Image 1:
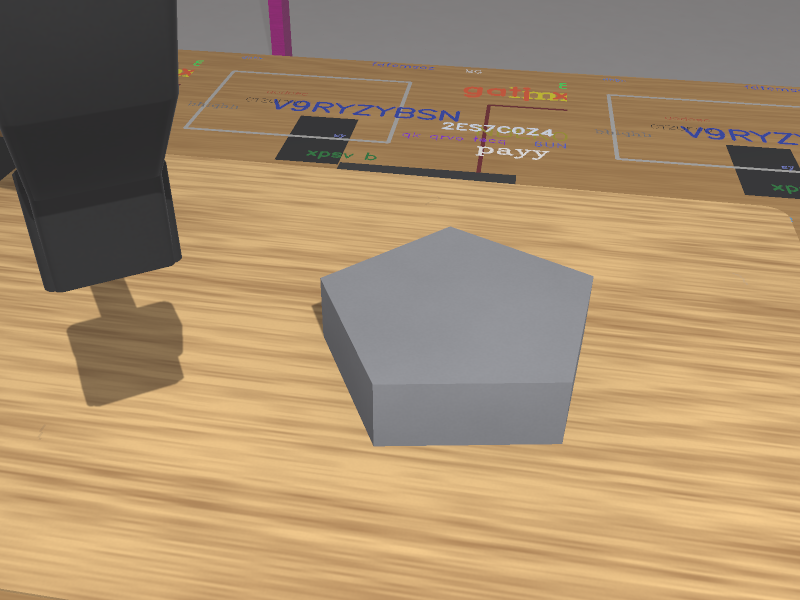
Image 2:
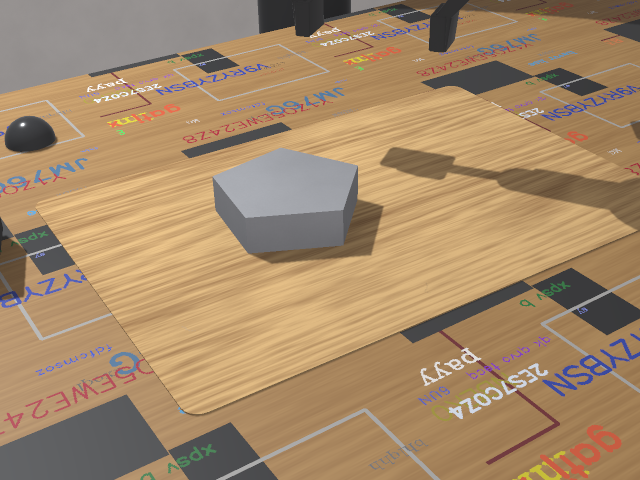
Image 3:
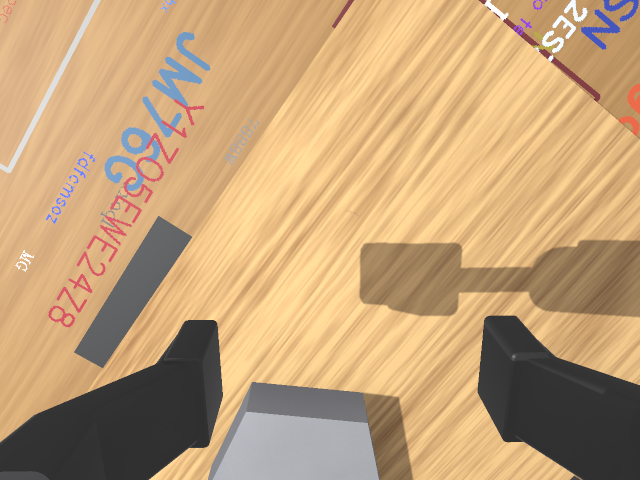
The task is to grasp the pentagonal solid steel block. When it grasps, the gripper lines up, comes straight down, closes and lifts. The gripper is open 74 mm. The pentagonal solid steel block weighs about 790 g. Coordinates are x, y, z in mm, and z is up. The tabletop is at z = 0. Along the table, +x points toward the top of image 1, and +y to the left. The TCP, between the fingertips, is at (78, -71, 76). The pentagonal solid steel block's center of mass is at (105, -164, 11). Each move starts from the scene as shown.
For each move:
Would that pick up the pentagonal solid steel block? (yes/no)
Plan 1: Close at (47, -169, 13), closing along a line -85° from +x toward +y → no
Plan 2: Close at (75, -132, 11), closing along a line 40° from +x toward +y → no
